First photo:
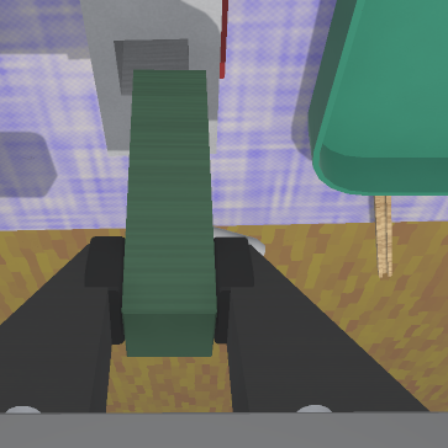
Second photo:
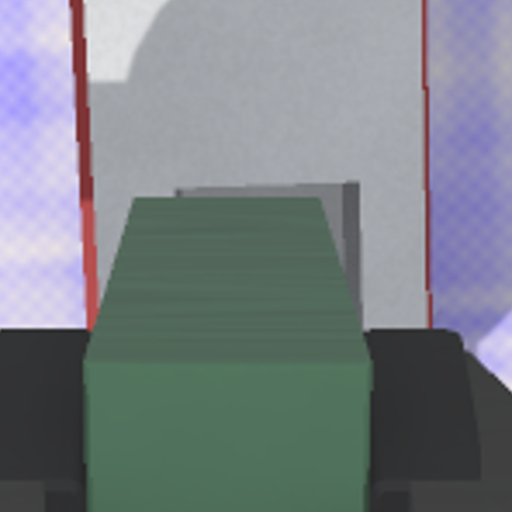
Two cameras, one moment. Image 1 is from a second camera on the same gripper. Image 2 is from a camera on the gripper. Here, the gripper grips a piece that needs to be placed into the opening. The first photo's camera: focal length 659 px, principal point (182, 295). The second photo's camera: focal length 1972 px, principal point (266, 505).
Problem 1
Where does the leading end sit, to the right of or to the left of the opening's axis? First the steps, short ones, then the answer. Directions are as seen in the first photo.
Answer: Leading end at (169, 98), opening at (153, 68)
Gap along the axis ≈ 10.0 mm
Pushed straight in, it lands at (169, 68)
Its miss has a component of 16.6 px to the right
Scale that way ≈ 3.97 px/mm
Offset = 16.6 / 3.97 = 4.2 mm
So: Right

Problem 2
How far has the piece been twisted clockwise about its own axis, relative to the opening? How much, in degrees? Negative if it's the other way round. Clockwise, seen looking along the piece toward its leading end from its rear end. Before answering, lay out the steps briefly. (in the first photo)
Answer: Across its leading end, its midline runs from (135, 97) to (204, 98)
Matched to the opening, that would run from (135, 98) to (204, 97)
So it's rolled about 2° clockwise
So: 2

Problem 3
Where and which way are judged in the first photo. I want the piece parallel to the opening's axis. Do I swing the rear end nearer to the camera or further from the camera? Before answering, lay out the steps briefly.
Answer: If it were straight, the piece would be seen about 46° from end-on
It's seen about 40° from end-on
Its rear end leans 46 - 40 = 6° nearer to the camera, so its leading end points further from the camera
So: Further
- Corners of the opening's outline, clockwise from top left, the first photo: (113, 40), (188, 38), (189, 93), (121, 95)
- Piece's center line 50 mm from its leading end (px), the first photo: (169, 262)
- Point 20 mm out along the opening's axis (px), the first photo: (152, 129)
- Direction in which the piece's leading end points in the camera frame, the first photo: [-0.01, -0.84, 0.55]
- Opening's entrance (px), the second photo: (269, 278)
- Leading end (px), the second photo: (227, 288)
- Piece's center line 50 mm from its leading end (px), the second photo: (227, 426)
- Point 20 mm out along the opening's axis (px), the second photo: (274, 297)
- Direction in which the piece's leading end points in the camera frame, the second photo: [-0.02, -0.29, 0.96]
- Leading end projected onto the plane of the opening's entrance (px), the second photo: (227, 279)
